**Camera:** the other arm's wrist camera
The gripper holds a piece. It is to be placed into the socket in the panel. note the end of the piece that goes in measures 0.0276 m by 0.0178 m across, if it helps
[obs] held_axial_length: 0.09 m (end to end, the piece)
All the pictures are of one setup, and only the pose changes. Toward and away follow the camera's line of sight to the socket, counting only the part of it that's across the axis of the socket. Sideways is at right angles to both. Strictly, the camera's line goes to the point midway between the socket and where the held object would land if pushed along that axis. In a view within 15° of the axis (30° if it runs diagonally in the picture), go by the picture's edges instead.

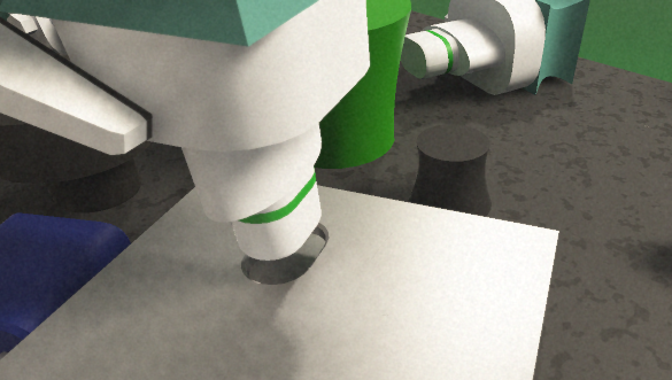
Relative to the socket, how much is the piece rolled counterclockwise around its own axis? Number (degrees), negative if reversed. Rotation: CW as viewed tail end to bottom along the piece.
0
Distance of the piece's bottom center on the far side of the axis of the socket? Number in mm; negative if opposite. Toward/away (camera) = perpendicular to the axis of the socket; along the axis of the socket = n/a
0.0
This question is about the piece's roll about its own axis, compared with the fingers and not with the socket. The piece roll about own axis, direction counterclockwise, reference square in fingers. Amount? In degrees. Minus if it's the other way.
+4
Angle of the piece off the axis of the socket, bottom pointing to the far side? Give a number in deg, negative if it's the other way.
0
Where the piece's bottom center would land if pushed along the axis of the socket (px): [286, 249]
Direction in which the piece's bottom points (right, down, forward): [-0.03, 0.72, 0.69]

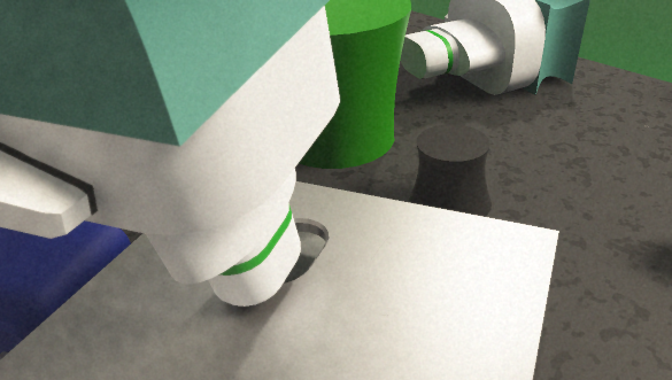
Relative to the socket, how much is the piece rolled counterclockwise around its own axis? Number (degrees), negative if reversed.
0
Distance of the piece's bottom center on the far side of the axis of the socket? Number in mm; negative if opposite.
-10.3
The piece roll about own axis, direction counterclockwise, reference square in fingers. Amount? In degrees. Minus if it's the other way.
0
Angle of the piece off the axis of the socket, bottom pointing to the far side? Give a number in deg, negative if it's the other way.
+5
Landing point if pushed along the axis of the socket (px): [263, 279]
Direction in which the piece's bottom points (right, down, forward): [0.00, 0.65, 0.76]

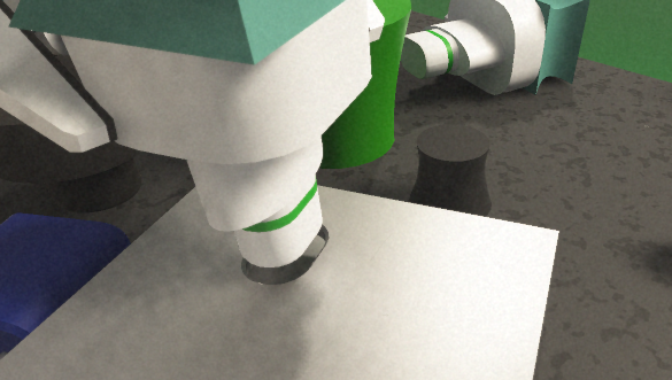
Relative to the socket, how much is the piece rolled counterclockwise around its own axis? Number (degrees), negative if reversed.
0
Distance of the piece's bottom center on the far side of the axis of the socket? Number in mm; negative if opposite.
0.0
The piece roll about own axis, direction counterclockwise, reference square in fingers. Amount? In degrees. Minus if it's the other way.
+23
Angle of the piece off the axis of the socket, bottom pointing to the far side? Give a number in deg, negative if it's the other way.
0
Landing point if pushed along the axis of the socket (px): [286, 249]
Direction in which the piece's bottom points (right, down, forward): [-0.03, 0.72, 0.69]

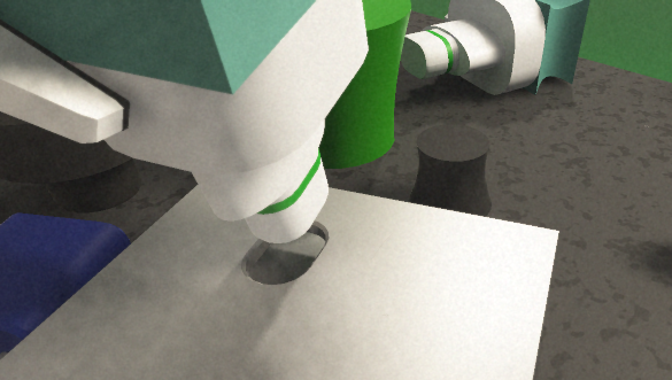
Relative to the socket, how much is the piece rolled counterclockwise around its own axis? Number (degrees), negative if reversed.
-2
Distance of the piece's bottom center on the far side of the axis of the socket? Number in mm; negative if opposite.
+5.5
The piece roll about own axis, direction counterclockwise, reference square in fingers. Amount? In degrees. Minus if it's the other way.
0
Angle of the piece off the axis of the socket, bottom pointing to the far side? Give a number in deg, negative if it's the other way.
+10
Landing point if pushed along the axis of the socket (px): [296, 235]
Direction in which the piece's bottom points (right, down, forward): [0.01, 0.57, 0.82]

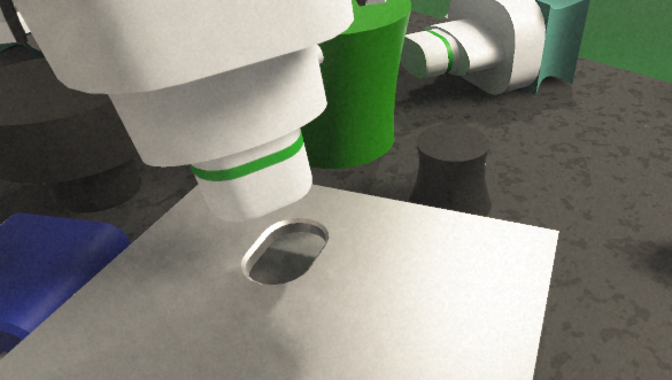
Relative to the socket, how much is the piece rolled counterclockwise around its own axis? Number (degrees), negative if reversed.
-38
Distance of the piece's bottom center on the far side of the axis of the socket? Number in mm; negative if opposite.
+2.1
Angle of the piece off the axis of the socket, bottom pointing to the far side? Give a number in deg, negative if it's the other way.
0
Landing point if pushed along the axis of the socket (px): [276, 246]
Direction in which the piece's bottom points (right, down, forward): [0.03, 0.70, 0.71]

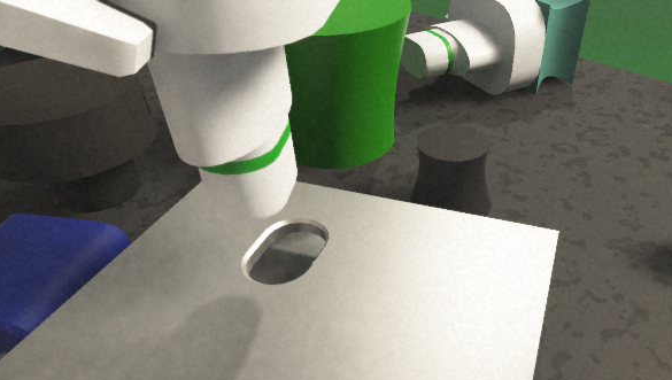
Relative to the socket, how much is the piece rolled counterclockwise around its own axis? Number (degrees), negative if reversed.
+15
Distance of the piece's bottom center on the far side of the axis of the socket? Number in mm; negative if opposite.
-6.1
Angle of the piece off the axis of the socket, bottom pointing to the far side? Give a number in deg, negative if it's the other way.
-2
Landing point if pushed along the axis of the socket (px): [275, 265]
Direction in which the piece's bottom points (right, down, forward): [-0.04, 0.75, 0.66]

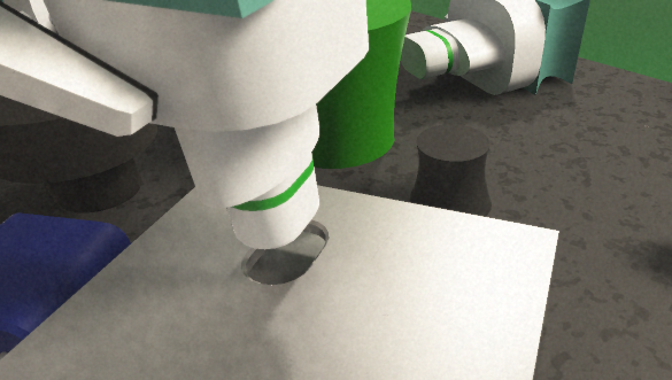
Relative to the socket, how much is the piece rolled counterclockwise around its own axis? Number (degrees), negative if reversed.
0
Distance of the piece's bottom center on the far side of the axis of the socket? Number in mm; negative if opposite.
0.0
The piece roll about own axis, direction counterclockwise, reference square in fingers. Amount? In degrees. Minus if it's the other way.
0
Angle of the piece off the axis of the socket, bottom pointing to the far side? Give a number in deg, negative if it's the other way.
0
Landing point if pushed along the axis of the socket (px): [286, 249]
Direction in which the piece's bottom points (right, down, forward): [-0.03, 0.72, 0.69]
